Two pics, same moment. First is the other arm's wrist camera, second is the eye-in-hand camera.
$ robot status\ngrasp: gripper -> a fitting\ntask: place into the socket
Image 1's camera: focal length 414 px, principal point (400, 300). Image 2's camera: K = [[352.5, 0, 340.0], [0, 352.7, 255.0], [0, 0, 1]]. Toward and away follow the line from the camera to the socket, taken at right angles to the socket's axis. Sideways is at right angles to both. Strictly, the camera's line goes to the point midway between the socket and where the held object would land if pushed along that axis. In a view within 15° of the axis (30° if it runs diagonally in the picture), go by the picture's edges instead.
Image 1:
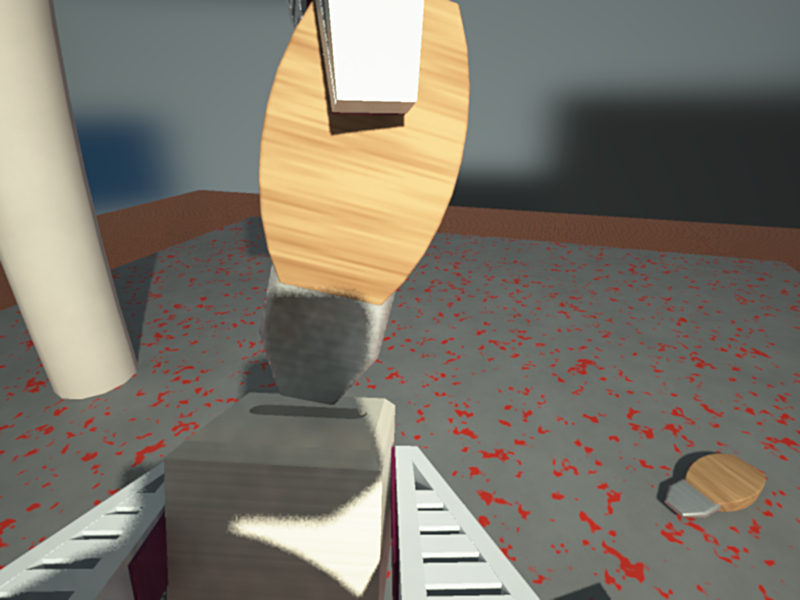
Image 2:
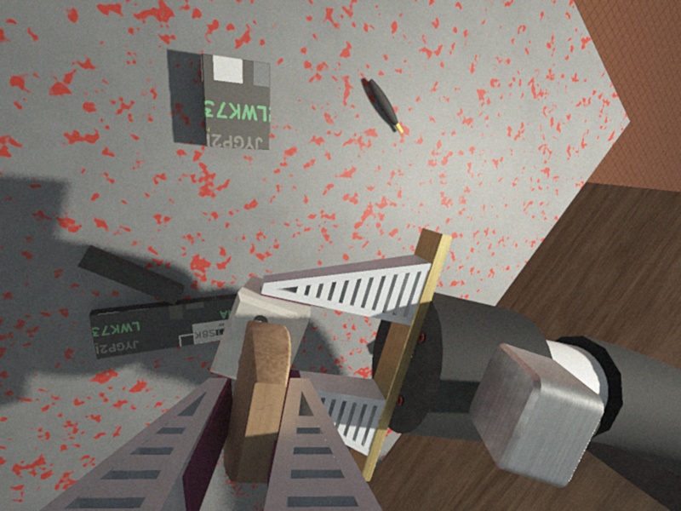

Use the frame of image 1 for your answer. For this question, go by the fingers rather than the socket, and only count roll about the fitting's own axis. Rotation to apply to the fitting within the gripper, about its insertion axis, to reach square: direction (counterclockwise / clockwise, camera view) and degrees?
counterclockwise, 9.6°

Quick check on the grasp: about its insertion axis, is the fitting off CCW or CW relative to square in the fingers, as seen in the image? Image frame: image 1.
CW

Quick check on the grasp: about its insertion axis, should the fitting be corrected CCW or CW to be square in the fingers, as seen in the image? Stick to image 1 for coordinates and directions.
CCW

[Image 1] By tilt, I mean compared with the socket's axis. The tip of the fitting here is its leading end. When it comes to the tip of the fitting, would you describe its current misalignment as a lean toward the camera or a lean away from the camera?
Away

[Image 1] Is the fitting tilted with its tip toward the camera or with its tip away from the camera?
It's tilted 11.3° with its tip away from the camera.

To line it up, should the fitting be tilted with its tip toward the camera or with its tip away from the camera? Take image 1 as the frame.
Tilt it 11.3° with its tip toward the camera.

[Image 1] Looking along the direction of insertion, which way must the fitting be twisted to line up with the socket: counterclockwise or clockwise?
clockwise

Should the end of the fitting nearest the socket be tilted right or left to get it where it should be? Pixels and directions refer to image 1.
right

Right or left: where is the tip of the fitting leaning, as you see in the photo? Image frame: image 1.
left

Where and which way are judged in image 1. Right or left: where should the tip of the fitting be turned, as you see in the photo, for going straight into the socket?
right
